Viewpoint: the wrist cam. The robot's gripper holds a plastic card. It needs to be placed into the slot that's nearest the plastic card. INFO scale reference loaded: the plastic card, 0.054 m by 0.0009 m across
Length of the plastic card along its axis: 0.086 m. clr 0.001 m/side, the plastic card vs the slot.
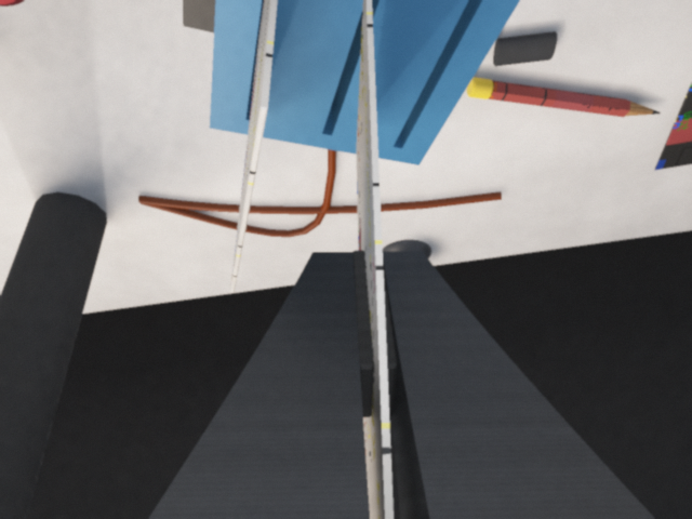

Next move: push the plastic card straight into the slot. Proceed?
No. Swing the plastic card's tail end 7° toward the camera, pivoting on its tip. Turn it 15° clockwise, as seen from its tail end. Shift the plastic card 1.2 mm left and 1.4 mm away from the camera. Then push it straight in.
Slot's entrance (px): (355, 51)
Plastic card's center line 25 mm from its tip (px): (364, 177)
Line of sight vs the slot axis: 38°
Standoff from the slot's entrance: 10.8 mm
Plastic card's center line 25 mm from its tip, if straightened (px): (365, 167)
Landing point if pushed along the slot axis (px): (360, 45)
